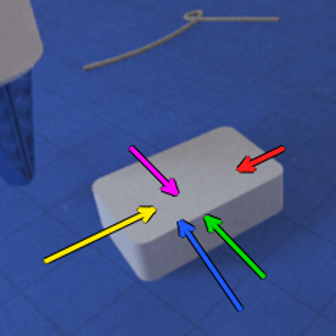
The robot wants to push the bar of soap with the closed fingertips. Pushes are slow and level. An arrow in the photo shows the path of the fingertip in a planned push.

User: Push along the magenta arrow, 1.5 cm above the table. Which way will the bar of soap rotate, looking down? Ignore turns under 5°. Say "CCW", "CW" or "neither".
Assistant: CCW
